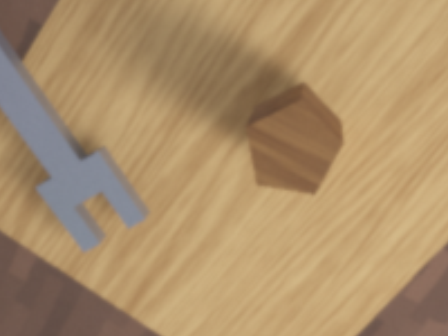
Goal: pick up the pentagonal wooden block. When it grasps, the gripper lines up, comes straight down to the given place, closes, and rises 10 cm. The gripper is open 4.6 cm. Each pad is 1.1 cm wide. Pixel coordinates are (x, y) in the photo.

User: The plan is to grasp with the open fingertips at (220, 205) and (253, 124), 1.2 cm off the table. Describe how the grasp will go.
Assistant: A finger hits the pentagonal wooden block on the way in.
